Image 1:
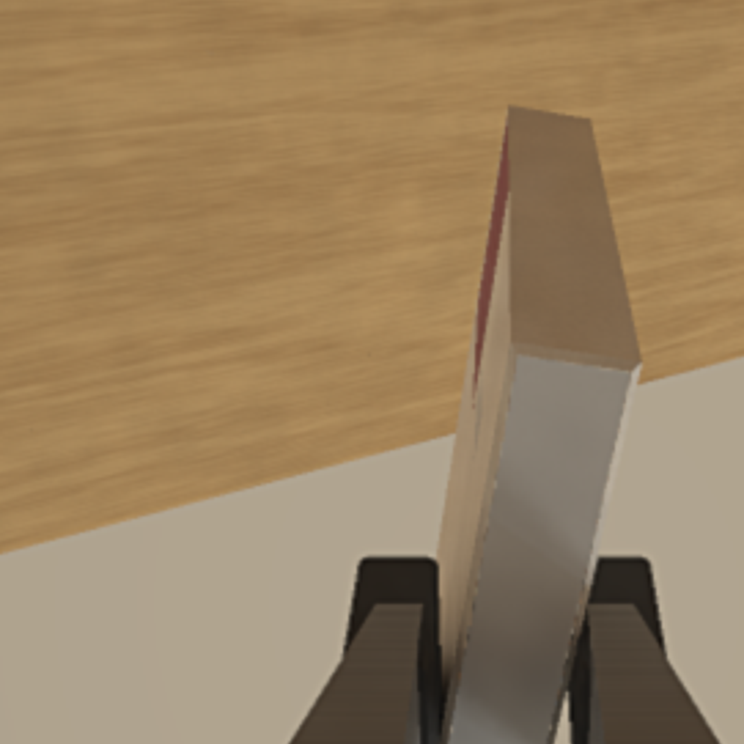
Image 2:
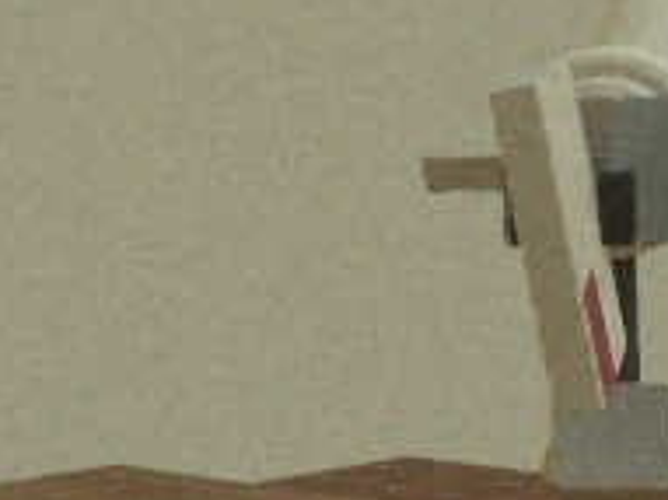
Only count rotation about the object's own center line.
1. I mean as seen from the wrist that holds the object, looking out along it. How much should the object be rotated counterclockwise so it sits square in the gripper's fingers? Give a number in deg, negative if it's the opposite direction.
9.3
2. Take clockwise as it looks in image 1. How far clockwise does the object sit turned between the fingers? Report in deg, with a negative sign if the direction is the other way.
9.3
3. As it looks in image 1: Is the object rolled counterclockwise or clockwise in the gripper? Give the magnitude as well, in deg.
clockwise, 9.3°
